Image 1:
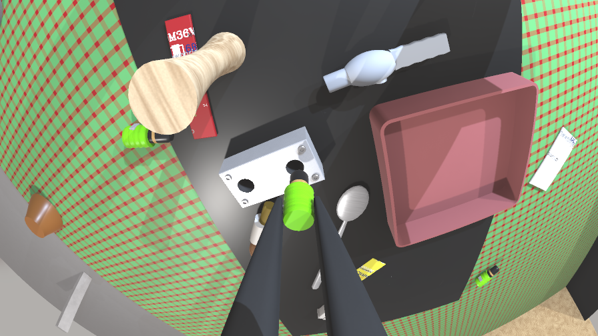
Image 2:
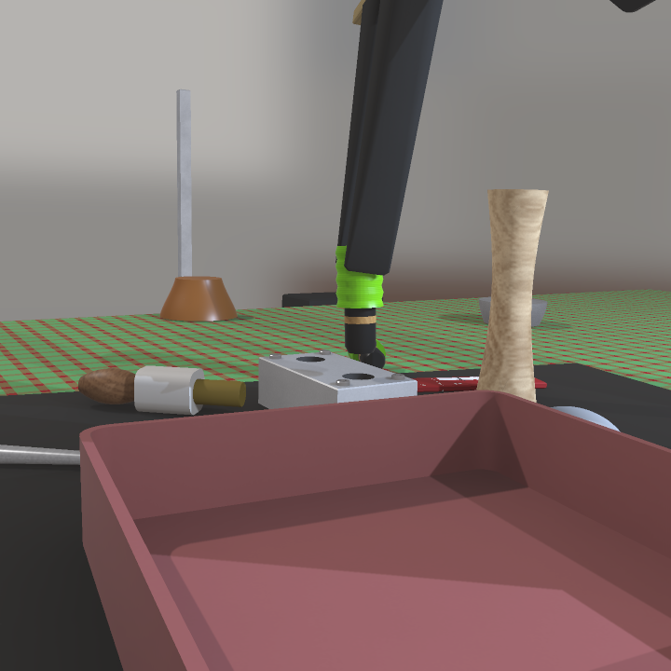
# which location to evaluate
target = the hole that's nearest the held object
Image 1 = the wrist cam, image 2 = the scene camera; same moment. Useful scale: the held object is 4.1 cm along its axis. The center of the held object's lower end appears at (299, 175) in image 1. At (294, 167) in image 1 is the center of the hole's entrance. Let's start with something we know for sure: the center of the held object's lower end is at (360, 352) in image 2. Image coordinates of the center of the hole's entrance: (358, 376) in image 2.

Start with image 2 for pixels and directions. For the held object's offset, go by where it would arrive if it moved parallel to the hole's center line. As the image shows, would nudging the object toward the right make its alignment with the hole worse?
Yes

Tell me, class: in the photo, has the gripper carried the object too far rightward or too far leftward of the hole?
It has carried it too far rightward.

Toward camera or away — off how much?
2.7 mm toward the camera.

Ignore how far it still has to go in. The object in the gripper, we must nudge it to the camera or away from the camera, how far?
Away from the camera, 2.7 mm.

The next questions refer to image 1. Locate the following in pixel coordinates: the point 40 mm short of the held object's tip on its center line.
(298, 219)

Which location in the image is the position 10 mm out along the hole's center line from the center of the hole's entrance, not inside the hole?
(295, 175)

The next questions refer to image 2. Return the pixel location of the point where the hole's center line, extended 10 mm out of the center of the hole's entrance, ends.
(359, 351)

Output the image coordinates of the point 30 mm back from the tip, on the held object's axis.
(359, 275)

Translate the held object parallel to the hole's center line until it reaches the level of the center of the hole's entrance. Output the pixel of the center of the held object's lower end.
(360, 377)

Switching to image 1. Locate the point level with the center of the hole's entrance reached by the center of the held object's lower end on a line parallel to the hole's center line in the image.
(298, 167)

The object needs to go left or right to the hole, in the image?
Left
